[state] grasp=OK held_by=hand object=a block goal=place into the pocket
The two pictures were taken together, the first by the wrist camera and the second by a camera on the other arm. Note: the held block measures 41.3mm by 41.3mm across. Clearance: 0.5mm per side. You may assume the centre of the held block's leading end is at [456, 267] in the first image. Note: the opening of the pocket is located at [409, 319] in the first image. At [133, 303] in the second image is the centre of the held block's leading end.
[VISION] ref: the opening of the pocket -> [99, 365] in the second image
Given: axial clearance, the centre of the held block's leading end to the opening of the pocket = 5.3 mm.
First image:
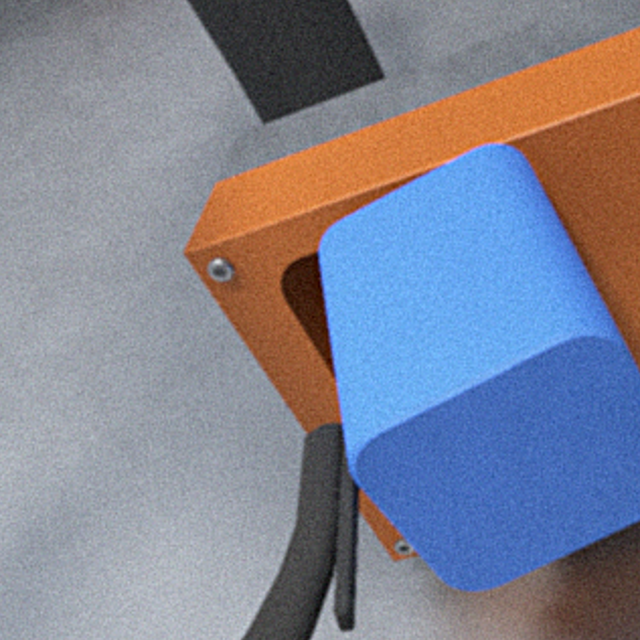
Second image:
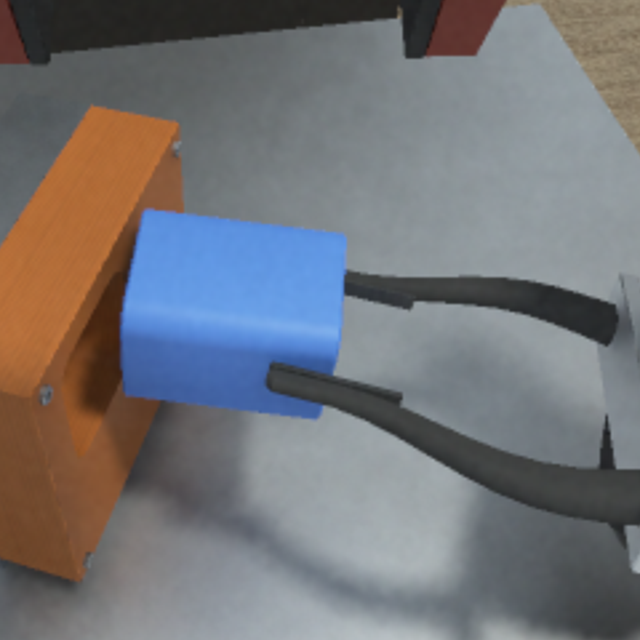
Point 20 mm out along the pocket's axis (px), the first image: [401, 383]
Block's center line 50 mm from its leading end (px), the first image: [519, 451]
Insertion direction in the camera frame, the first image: [0.01, -0.62, 0.78]
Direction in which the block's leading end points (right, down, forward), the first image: [-0.21, -0.61, 0.77]
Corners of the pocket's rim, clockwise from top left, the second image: [120, 259], [133, 355], [79, 468], [58, 377]
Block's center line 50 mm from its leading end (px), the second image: [313, 326]
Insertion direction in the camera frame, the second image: [-0.95, -0.23, 0.20]
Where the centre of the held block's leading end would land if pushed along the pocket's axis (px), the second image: [116, 299]
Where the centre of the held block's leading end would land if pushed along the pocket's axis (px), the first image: [457, 252]
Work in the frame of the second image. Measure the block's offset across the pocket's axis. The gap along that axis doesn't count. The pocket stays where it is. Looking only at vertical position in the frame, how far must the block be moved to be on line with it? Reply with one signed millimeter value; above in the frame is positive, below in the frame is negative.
-19.0 mm
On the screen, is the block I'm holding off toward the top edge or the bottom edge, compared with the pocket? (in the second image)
top
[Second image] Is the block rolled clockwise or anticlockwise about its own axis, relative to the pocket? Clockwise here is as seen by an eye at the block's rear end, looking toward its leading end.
Anticlockwise
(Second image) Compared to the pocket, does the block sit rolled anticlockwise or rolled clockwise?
Anticlockwise
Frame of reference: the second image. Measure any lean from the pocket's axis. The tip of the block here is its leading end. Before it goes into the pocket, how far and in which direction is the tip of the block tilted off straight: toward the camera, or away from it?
11° toward the camera
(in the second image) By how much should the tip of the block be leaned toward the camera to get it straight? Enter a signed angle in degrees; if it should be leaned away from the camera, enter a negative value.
-11°
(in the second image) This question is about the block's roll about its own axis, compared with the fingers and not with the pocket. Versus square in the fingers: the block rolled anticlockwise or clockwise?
Anticlockwise
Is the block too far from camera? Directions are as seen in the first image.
No
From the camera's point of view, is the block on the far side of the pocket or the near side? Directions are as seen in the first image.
The near side
